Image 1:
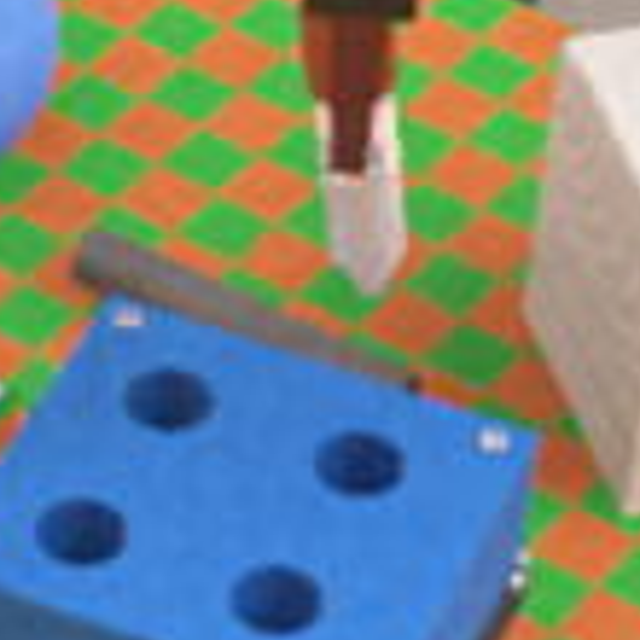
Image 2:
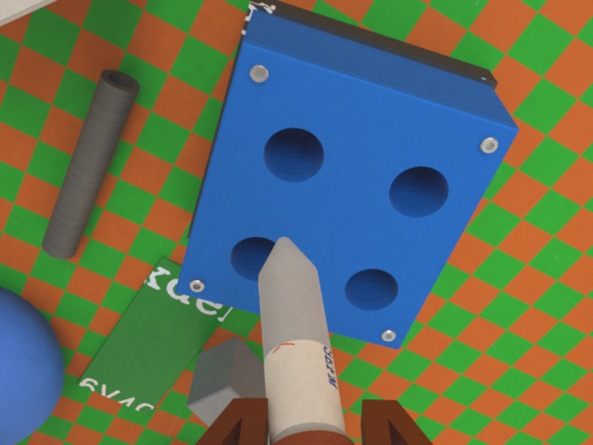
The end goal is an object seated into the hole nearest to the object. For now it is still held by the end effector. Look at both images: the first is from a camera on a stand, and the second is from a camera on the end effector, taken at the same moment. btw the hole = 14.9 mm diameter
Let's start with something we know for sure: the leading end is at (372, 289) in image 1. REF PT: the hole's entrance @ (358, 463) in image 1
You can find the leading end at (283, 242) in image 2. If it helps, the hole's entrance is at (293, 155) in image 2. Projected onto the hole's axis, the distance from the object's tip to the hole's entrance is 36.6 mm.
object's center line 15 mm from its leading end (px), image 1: (365, 222)
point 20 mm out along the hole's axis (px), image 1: (368, 372)
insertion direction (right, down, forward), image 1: [0.00, 0.67, 0.75]
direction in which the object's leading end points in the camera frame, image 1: [0.15, 0.58, 0.80]
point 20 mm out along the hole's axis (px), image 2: (290, 196)
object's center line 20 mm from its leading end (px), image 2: (293, 318)
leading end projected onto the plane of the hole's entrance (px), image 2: (290, 158)
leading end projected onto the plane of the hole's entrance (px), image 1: (354, 459)
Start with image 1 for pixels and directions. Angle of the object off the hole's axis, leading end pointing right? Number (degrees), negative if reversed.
8
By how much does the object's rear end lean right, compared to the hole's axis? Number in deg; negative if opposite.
-8
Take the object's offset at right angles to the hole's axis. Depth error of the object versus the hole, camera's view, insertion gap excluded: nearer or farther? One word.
farther
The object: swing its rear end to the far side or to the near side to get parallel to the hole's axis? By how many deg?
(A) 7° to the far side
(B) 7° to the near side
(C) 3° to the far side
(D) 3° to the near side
A
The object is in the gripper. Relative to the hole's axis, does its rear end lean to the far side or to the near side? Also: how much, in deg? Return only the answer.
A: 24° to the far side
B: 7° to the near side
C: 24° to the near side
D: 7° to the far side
B
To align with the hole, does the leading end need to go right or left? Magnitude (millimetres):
0.7 mm right
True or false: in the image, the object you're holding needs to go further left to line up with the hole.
False
